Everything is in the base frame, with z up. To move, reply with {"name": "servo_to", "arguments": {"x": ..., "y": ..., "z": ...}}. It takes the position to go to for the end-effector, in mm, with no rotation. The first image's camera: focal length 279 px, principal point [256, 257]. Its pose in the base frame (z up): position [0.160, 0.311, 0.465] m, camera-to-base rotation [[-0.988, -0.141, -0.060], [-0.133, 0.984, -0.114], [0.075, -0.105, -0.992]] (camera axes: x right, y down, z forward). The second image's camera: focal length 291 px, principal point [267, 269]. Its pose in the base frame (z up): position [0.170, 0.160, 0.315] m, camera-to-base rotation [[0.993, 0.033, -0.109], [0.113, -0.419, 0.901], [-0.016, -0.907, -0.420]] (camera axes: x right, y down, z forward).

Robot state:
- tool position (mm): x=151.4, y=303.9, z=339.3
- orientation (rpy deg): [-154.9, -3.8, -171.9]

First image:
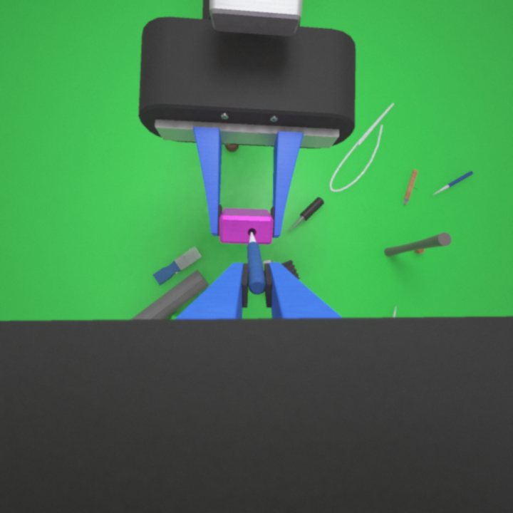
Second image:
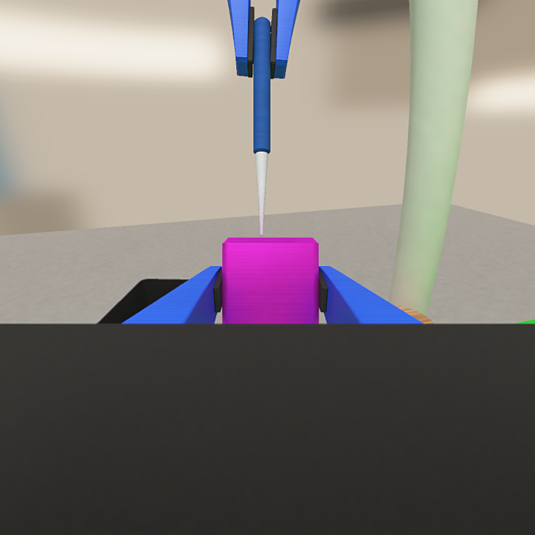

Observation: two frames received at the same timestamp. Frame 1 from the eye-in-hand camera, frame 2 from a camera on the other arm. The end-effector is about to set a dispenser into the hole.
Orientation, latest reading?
[-154.9, -3.8, -171.9]
